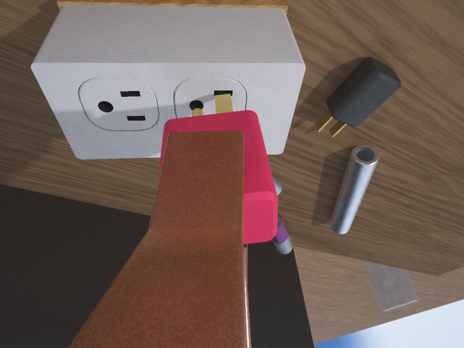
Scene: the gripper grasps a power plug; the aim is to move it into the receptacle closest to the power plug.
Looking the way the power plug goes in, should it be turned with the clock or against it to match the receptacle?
With it
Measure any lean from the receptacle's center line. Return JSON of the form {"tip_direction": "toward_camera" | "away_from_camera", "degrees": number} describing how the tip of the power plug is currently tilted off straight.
{"tip_direction": "away_from_camera", "degrees": 8}
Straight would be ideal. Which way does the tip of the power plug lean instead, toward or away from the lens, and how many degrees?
Away from the lens, 8°
